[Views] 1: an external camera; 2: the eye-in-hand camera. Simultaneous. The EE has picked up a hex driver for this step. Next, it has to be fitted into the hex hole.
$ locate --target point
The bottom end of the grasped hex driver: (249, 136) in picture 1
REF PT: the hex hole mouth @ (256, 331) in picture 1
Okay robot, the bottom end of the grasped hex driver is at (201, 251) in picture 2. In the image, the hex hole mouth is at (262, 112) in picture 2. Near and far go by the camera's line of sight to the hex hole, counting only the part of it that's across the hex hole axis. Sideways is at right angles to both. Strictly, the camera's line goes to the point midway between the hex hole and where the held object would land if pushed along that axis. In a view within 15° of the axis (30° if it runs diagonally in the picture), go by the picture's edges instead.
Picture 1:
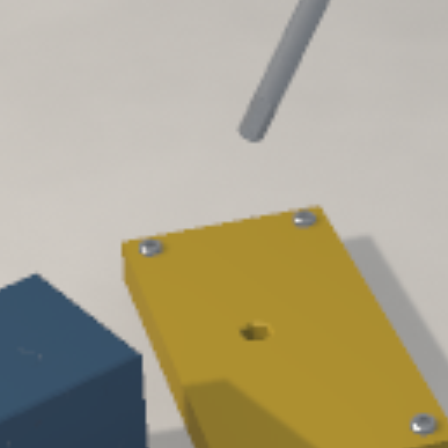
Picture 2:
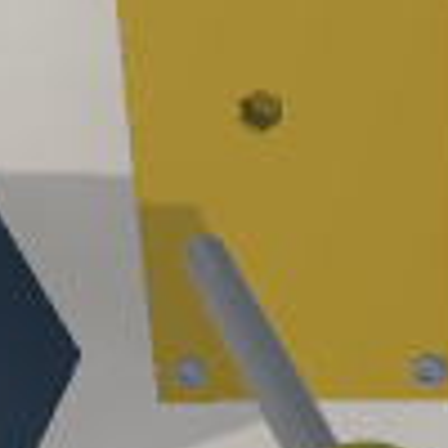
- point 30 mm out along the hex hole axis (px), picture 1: (251, 211)
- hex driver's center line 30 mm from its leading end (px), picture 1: (309, 11)
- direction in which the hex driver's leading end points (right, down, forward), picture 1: [-0.41, 0.81, 0.41]
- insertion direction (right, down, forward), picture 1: [0.00, 0.87, 0.49]
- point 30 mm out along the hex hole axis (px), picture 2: (226, 192)
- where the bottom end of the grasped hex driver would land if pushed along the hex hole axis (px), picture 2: (262, 113)
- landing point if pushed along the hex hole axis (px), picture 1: (256, 331)

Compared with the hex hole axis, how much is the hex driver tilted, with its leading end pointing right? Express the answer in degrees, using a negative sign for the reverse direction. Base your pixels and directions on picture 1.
-25

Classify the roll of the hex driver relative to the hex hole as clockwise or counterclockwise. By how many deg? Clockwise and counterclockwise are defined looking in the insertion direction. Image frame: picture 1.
Can't tell exactly from this view: somewhere between 12° clockwise and 18° counterclockwise. A closer look or another angle would help.

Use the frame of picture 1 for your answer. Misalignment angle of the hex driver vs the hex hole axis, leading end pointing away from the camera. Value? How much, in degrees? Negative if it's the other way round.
-1

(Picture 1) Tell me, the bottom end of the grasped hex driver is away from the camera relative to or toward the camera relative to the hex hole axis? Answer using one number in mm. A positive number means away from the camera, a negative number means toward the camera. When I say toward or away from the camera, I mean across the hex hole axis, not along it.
-0.2

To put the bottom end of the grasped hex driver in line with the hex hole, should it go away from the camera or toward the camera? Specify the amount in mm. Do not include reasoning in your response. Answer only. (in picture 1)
away, 0.2 mm
